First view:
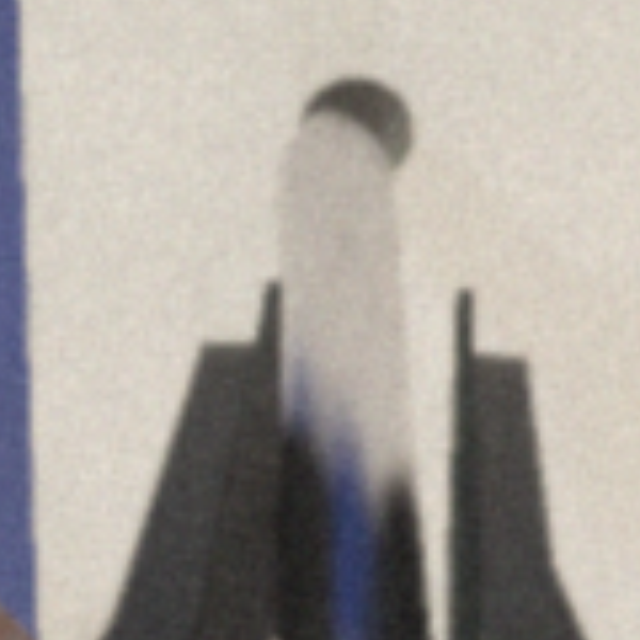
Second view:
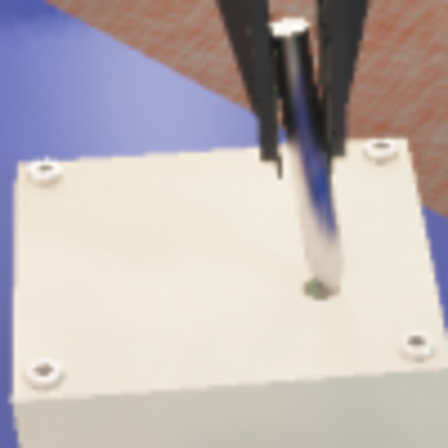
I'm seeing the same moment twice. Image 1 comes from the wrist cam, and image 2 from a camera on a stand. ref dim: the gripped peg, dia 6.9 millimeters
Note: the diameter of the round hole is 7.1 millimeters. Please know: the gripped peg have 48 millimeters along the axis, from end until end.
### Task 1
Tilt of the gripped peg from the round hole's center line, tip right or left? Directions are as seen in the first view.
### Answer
Left
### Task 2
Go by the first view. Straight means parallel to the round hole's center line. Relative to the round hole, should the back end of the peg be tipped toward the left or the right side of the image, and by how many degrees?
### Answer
Toward the left side, 7 degrees
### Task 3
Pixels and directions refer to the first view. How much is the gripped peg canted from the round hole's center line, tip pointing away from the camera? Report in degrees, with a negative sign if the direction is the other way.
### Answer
-12
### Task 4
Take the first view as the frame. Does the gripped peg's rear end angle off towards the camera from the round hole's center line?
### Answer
No
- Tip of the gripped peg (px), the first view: (331, 133)
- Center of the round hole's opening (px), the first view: (356, 130)
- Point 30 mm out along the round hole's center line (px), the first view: (323, 396)
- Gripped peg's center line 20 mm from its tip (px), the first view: (342, 364)
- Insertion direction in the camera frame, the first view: [0.07, -0.28, 0.96]
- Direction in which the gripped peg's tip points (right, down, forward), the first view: [-0.02, -0.48, 0.88]
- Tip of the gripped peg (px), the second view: (329, 285)
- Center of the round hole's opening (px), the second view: (321, 288)
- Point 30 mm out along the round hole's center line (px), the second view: (314, 145)
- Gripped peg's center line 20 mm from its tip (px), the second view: (312, 181)
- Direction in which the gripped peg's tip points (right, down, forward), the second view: [0.11, 0.85, 0.52]
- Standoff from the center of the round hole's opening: 0.6 mm
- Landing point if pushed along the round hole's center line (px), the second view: (329, 287)
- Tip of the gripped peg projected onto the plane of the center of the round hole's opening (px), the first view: (332, 129)
